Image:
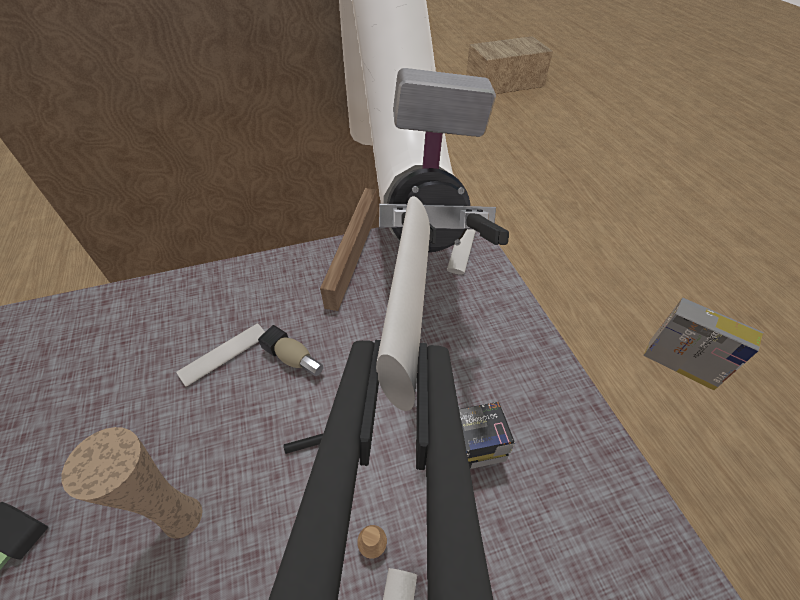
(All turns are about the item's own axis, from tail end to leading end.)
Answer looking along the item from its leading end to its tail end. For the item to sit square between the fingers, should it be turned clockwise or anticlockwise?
Anticlockwise
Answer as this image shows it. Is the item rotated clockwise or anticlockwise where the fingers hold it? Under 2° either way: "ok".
Anticlockwise
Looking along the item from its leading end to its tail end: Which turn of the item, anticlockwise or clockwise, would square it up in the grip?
Anticlockwise
